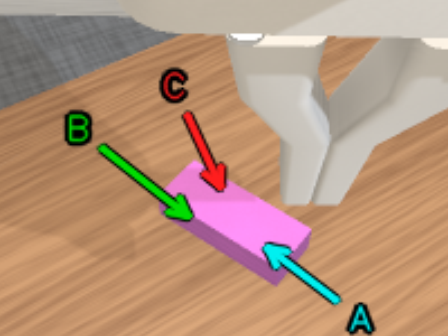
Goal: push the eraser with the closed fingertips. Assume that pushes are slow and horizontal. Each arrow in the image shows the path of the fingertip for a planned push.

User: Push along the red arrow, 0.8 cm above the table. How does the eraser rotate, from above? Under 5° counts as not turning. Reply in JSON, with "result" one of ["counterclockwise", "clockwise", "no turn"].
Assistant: {"result": "counterclockwise"}
